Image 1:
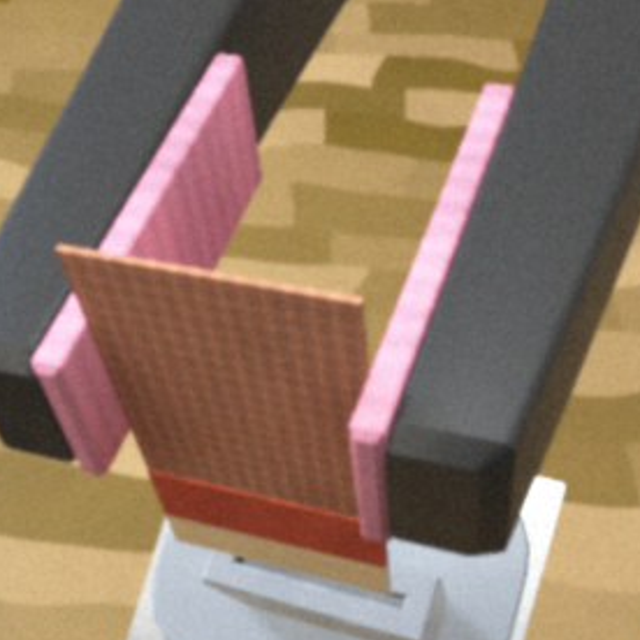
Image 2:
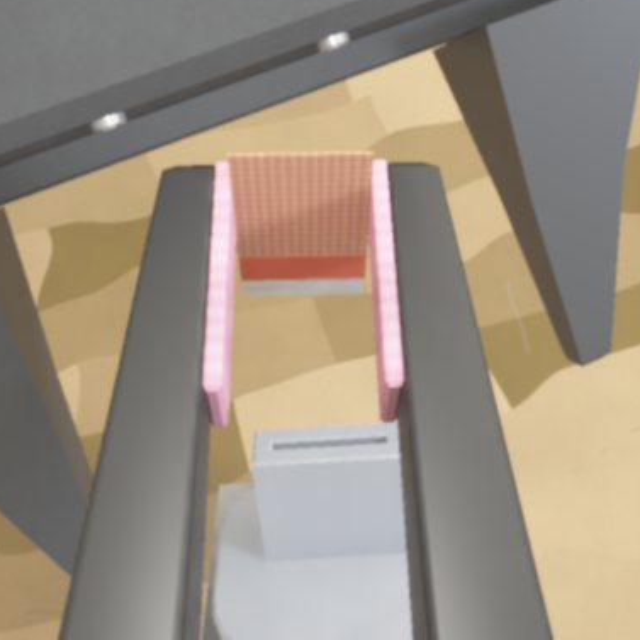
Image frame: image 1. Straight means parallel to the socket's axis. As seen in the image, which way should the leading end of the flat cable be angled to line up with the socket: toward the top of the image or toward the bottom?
top
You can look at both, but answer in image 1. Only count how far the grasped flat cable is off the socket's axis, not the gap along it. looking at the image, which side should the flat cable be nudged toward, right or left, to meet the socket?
left
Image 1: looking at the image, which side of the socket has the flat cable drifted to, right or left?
right
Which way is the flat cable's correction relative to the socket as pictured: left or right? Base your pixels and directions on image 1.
Left
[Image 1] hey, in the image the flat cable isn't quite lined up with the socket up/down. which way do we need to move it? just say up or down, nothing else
up
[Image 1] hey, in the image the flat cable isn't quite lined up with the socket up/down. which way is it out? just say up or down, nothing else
down
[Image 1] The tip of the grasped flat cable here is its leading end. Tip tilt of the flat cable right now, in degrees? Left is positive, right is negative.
+2.0°
